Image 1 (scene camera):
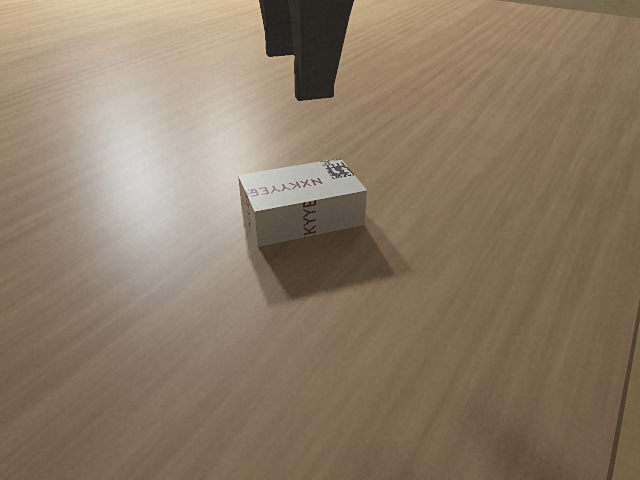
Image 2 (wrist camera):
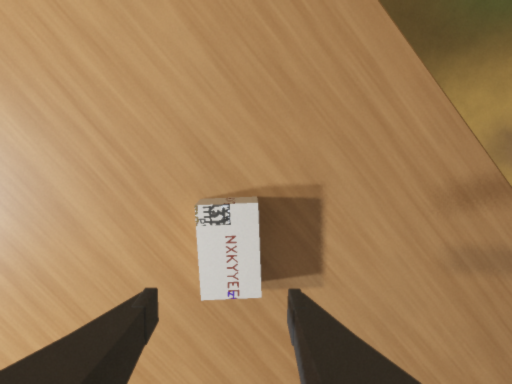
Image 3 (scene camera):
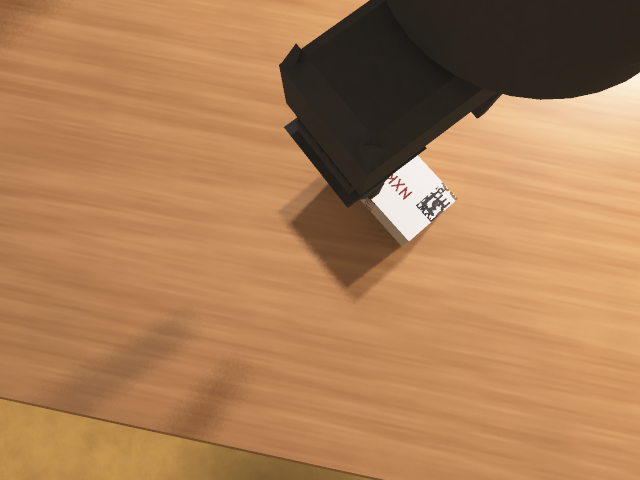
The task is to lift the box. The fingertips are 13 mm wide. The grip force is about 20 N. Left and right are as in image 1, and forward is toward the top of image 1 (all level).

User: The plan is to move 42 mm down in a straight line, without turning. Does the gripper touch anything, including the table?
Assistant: No.
